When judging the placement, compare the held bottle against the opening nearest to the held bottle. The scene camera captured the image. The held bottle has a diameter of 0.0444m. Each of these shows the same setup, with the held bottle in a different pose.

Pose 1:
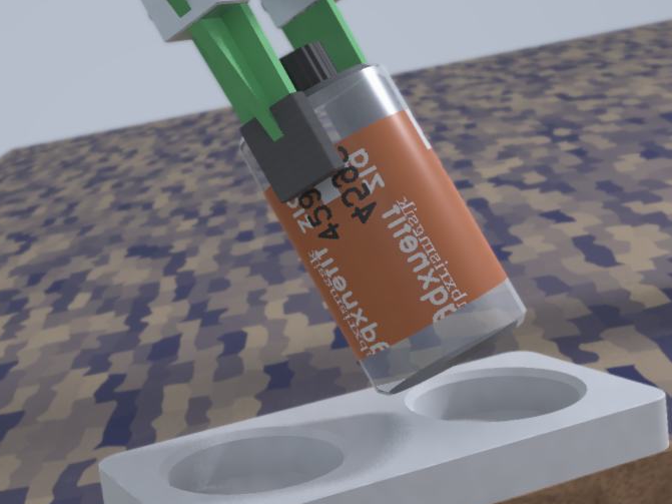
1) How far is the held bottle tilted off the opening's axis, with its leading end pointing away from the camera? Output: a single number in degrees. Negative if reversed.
-10.0
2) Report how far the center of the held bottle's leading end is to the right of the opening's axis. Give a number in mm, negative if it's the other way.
-9.6
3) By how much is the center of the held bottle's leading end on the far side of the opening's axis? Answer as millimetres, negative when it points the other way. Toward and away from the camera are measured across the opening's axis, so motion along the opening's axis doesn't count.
-21.6
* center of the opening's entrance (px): (494, 393)
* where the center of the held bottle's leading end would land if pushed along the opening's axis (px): (460, 420)
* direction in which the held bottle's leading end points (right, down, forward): [0.49, 0.87, -0.08]

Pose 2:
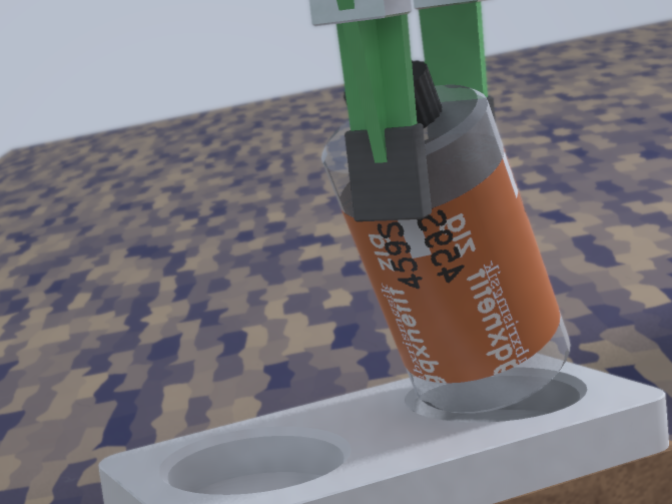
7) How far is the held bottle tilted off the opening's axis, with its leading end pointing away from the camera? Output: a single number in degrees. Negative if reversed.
16.5
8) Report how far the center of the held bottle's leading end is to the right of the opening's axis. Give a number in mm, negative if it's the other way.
0.1
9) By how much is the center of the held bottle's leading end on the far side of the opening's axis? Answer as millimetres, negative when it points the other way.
-0.1
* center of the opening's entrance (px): (494, 393)
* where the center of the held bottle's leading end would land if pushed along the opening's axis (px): (494, 393)
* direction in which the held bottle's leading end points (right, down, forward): [0.39, 0.84, 0.38]
